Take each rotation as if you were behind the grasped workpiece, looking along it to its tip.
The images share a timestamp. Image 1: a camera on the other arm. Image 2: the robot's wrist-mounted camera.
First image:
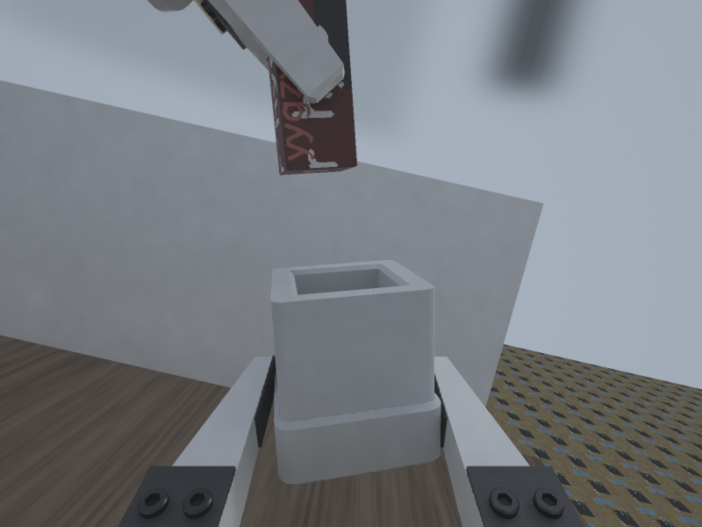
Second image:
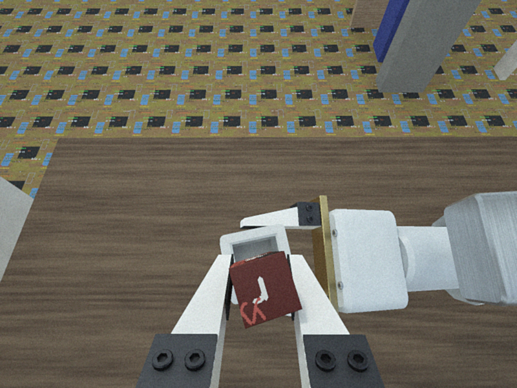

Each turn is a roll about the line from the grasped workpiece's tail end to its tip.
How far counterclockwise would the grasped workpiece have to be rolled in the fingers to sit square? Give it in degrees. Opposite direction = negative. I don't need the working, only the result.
-17

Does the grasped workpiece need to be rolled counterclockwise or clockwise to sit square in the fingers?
clockwise

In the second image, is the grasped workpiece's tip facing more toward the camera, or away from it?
away
